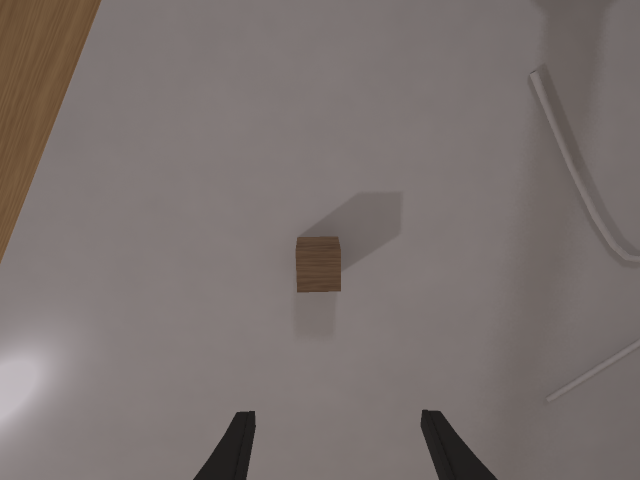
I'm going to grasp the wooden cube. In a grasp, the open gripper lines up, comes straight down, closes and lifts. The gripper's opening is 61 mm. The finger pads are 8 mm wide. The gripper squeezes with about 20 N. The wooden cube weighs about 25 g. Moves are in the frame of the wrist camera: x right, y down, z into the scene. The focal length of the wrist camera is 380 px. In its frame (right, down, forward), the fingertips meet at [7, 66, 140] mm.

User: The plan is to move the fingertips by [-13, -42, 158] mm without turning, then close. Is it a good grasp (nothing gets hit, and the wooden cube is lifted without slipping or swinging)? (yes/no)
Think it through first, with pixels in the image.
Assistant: Open fingertips: [273, 270] and [351, 270]
Their height above the table: 31 mm
Way in: clear.
The fingers overlap it by 4 mm from their tips.
Width at the pads: 34 mm
Once gripped, the pads press on it head-on.
Weight: about 25 g
Center of mass: [318, 263], 1 mm horizontally from the middle of where it's gripped
The pads can hold that.
Answer: yes
